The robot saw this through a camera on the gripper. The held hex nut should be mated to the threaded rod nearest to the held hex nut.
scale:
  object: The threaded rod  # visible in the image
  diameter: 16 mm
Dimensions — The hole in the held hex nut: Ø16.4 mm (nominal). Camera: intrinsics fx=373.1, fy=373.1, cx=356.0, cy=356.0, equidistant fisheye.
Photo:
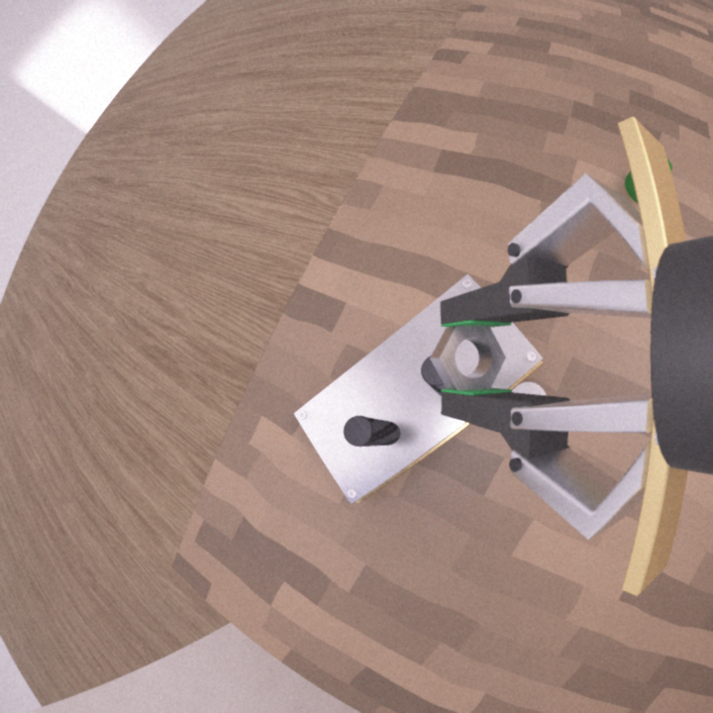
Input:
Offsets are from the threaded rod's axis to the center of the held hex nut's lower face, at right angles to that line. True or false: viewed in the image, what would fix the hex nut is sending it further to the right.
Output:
False
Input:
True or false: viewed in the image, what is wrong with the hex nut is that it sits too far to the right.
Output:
True
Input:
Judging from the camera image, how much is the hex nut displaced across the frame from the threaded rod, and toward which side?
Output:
13 mm toward the right
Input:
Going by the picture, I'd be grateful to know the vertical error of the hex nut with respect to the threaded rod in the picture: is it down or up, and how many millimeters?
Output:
Up, 2 mm
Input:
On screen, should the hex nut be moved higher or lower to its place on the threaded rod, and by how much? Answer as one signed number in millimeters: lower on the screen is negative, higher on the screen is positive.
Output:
-2 mm
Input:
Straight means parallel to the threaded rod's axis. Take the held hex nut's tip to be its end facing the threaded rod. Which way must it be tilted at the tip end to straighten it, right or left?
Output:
right
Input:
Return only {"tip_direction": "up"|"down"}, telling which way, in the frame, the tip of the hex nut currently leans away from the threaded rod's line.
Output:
{"tip_direction": "up"}
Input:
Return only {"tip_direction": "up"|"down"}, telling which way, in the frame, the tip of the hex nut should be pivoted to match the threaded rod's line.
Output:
{"tip_direction": "down"}
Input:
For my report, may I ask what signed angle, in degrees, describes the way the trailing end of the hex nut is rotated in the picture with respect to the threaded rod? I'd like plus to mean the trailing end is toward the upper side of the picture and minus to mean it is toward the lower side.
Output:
-13°
